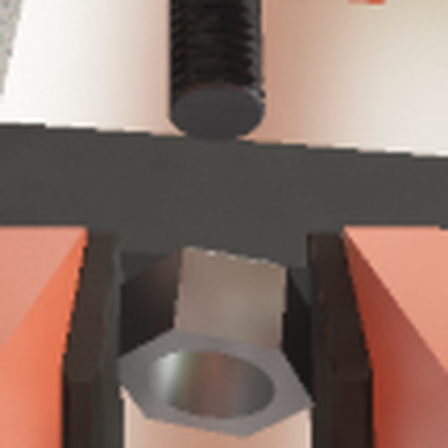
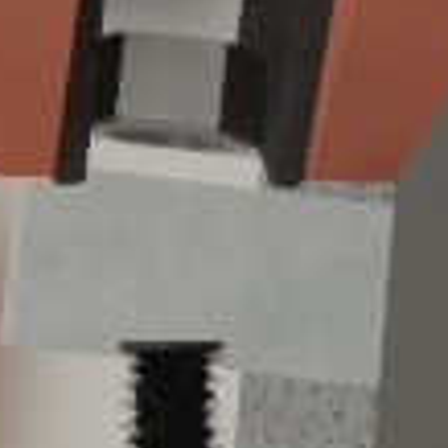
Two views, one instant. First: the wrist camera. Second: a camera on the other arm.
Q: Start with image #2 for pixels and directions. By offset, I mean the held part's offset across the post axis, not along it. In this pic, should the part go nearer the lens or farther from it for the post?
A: Nearer
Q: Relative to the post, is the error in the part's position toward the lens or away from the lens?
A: Away from the lens
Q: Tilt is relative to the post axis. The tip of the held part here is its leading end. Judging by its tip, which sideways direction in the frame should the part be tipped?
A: Right
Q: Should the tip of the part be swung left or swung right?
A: It should be swung right.
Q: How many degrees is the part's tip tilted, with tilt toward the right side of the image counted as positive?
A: -6°
